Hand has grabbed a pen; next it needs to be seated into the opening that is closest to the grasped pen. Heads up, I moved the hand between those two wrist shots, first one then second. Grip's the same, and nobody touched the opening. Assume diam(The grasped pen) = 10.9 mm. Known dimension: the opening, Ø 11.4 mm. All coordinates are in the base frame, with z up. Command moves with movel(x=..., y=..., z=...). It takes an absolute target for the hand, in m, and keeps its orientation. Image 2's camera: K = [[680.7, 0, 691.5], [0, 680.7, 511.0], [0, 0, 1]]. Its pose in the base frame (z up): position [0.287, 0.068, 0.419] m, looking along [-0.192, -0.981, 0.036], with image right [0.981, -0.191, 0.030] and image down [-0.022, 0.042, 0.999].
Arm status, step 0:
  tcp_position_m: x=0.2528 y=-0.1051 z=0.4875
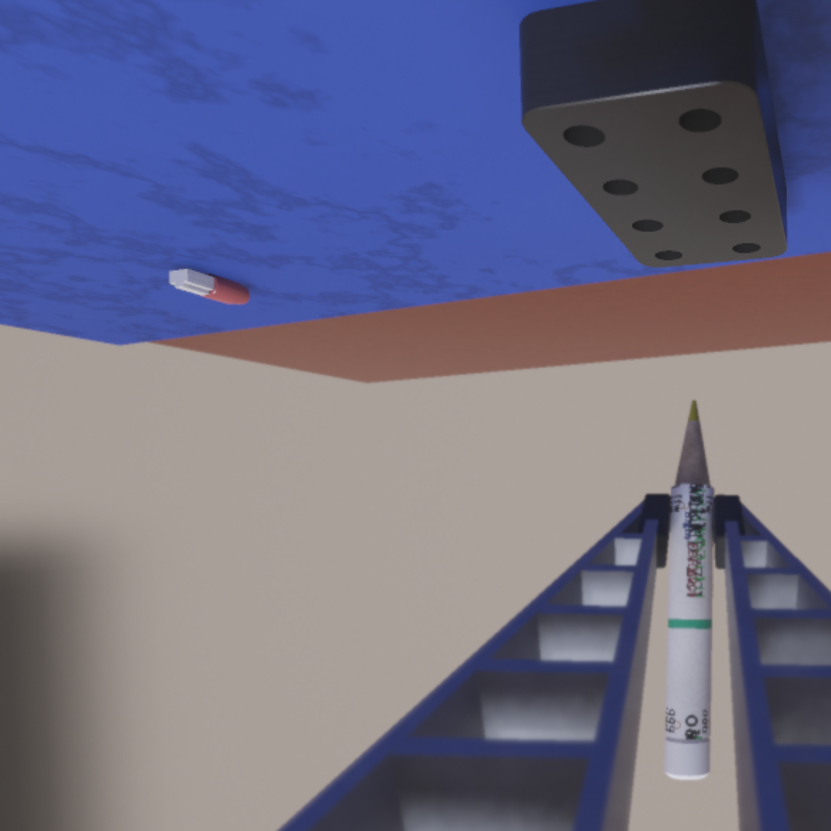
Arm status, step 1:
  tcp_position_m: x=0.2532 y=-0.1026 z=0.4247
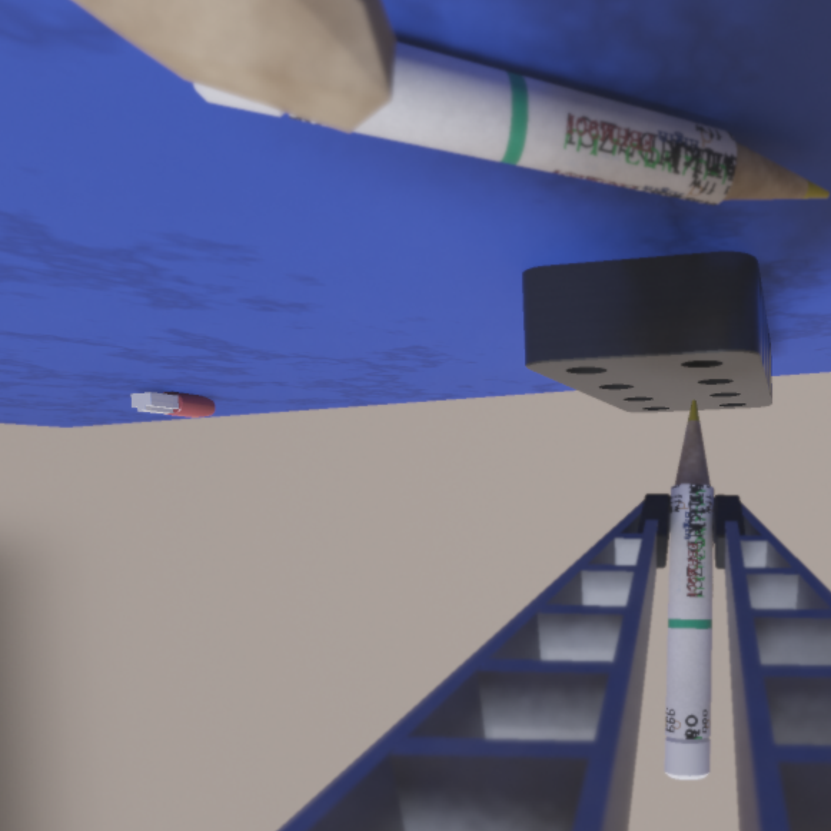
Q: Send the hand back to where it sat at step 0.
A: movel(x=0.2528, y=-0.1051, z=0.4875)
